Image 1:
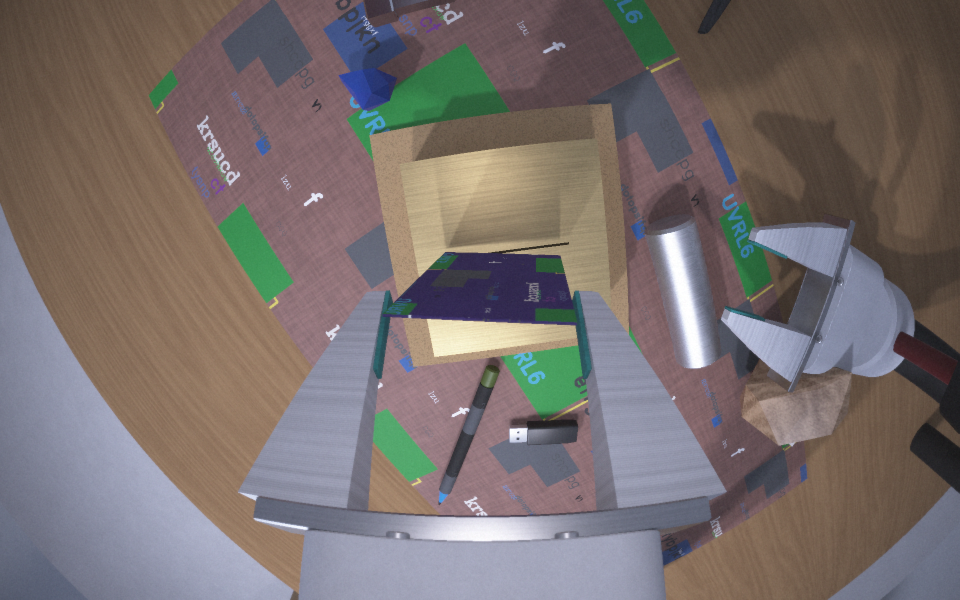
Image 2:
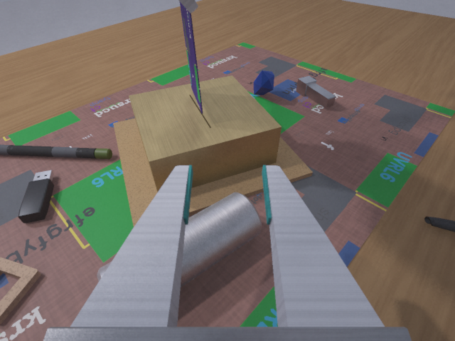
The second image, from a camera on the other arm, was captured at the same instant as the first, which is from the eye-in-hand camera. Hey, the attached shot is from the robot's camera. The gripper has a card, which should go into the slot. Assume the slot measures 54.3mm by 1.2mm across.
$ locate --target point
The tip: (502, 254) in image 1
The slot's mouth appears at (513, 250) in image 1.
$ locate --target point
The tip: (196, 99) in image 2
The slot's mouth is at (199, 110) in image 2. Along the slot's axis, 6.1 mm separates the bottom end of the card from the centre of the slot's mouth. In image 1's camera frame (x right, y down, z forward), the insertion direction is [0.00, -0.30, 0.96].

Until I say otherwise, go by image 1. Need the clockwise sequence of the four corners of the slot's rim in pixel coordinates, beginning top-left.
(459, 256), (566, 242), (566, 244), (459, 259)
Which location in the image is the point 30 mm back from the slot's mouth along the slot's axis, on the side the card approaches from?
(518, 264)
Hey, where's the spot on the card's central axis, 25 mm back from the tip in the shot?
(497, 266)
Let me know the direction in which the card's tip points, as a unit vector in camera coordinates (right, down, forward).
[0.12, -0.31, 0.94]
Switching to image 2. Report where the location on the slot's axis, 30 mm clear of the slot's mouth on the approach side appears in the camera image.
(196, 74)
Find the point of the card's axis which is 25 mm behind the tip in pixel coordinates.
(192, 68)
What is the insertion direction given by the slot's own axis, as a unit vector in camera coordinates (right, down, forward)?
[0.01, 0.72, 0.69]
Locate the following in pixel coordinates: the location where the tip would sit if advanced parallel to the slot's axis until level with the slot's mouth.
(197, 106)
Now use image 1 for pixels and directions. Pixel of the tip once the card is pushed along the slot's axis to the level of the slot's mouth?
(501, 251)
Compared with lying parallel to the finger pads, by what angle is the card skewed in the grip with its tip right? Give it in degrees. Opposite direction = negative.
7
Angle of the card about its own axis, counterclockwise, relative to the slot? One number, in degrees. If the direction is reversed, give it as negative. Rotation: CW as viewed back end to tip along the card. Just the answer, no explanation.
-8
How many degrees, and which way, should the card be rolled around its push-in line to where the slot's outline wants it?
8° counterclockwise.
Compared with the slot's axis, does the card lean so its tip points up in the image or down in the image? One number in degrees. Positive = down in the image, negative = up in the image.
-1
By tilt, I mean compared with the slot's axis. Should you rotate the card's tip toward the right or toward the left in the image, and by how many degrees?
Toward the left, 7°
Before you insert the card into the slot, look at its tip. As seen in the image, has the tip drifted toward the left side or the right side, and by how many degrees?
The right side, 7 degrees
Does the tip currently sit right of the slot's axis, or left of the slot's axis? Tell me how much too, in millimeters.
5.7 mm left
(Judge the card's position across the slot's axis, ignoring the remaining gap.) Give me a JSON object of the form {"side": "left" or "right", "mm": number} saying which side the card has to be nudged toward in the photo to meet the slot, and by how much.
{"side": "right", "mm": 5.7}
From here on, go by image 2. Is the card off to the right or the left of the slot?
It's off to the left.
